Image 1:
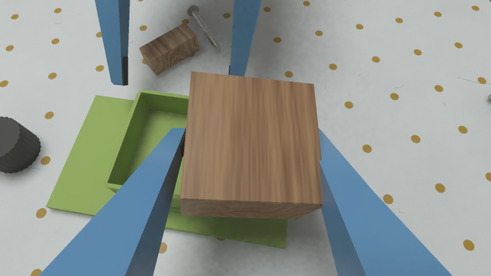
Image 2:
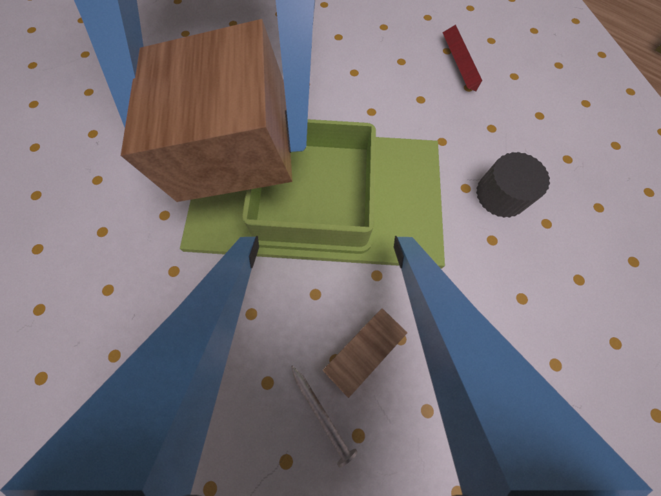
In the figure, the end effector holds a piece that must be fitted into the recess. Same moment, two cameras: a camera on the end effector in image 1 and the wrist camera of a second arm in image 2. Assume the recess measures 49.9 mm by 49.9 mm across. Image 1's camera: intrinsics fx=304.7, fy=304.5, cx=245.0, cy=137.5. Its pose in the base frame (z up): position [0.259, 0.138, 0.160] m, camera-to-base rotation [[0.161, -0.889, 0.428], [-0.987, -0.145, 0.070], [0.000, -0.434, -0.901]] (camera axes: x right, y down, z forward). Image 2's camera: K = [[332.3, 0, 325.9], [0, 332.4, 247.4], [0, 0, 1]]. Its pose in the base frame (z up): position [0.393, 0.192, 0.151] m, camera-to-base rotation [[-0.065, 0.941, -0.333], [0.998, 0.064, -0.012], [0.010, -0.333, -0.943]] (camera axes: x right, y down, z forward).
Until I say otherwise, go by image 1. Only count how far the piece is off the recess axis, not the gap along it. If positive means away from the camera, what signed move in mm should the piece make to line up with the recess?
+22.1 mm

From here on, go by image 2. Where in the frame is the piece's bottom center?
(234, 143)

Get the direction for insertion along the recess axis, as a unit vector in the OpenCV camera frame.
[-0.01, 0.33, 0.94]

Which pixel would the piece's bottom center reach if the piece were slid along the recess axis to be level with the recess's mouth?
(237, 150)

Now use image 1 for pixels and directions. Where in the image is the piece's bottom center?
(241, 162)

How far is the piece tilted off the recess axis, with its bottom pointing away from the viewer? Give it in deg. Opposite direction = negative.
+5

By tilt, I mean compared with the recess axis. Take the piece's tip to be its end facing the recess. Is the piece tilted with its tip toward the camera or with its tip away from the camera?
It's tilted 5° with its tip away from the camera.

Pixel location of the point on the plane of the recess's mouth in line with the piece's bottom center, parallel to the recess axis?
(241, 166)

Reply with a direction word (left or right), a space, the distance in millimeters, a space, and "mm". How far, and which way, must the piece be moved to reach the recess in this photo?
left 26.7 mm

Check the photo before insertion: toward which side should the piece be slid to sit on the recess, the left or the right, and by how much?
The left, 26.7 mm

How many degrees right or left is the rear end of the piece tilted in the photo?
9° right.

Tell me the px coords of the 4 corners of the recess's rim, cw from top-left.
(141, 92), (234, 105), (214, 200), (107, 182)

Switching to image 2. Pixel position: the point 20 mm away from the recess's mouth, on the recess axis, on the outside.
(311, 140)

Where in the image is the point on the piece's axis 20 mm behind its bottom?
(211, 108)

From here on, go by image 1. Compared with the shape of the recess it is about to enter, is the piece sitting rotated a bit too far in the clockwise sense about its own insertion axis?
No

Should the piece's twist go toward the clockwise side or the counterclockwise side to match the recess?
clockwise

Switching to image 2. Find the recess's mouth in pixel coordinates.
(312, 170)

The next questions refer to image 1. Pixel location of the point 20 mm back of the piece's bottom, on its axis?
(249, 146)

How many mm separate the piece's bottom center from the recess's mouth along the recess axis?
5.1 mm

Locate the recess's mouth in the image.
(174, 141)

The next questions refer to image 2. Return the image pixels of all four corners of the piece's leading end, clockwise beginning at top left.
(184, 110), (286, 89), (292, 182), (177, 202)

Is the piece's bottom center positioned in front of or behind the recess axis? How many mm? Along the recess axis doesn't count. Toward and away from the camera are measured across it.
17.5 mm behind

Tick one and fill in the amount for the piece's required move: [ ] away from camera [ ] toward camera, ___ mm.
Toward camera, 17.5 mm

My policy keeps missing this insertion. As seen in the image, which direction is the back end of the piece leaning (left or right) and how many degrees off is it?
Left, 9 degrees
